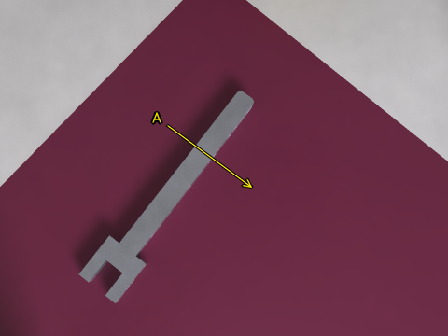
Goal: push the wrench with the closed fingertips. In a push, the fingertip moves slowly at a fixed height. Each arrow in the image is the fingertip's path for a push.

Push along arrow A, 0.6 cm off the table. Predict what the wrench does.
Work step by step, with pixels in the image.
The push goes from (167, 125) to (251, 186).
In the image, it goes mostly right.
The center of mass is at (168, 198).
The push's line passes above the center of mass.
Pushing right, above the center of mass, turns it clockwise.
Answer: It slides, and turns clockwise by about 35° (seen from above).
